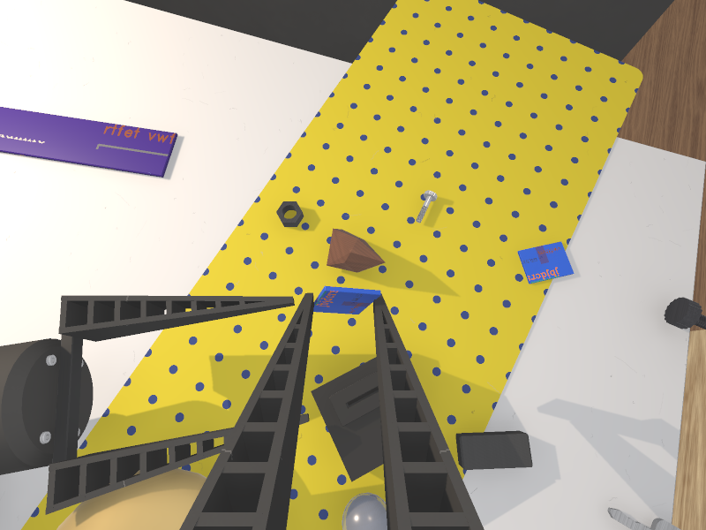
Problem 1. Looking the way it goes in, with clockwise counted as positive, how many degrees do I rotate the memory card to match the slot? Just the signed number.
-27
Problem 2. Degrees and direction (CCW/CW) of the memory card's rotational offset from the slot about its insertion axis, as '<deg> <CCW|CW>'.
27 CW
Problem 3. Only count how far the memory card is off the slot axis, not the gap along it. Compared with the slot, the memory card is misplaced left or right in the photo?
Left
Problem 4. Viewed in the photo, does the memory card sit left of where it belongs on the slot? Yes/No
Yes
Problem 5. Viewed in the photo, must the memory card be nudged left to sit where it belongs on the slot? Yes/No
No
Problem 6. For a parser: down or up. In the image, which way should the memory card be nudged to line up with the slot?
down
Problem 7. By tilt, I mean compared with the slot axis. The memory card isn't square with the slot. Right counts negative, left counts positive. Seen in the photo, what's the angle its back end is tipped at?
-16°
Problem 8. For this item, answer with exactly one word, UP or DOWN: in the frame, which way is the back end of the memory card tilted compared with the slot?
UP
